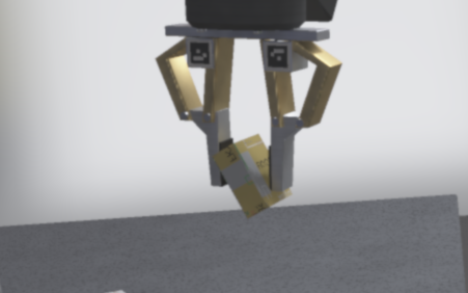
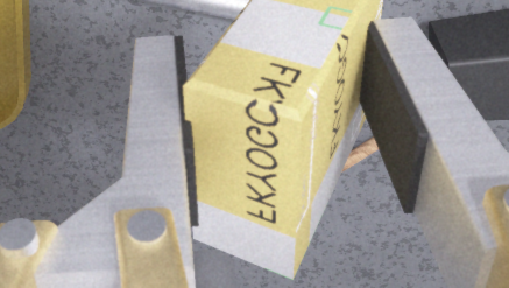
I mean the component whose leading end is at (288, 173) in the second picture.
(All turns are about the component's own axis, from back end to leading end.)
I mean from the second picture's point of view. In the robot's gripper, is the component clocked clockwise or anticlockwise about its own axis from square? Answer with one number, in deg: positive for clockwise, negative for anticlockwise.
30.9

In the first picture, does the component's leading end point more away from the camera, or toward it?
toward
